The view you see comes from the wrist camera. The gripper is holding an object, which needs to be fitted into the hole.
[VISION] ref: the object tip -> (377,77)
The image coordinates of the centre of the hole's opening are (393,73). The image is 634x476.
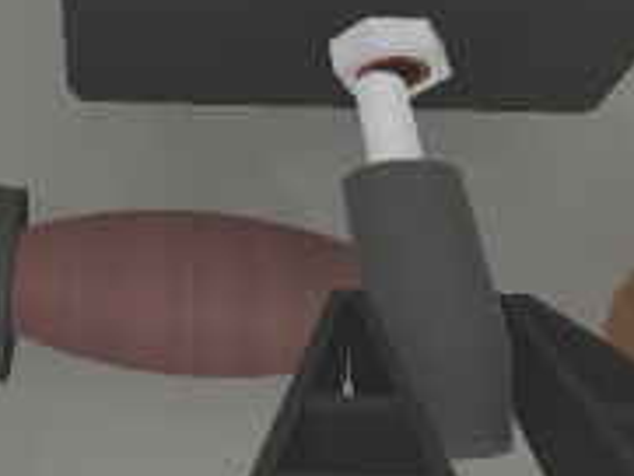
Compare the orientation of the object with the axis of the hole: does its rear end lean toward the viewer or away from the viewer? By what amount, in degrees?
0°

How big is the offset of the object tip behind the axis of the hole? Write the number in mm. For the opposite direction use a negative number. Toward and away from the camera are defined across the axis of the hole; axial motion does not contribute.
0.3

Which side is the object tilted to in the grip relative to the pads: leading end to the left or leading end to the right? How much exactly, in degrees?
0°

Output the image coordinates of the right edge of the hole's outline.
(421,70)

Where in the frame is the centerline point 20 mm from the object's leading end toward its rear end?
(425,285)

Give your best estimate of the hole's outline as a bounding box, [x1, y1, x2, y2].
[365, 60, 421, 86]

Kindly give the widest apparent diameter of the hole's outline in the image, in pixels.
56

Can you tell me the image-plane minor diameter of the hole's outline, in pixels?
25

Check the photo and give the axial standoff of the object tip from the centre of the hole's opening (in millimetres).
0.1

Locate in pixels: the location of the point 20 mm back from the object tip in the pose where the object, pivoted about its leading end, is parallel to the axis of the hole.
(425,285)

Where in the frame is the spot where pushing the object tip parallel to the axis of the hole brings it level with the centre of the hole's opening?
(377,77)
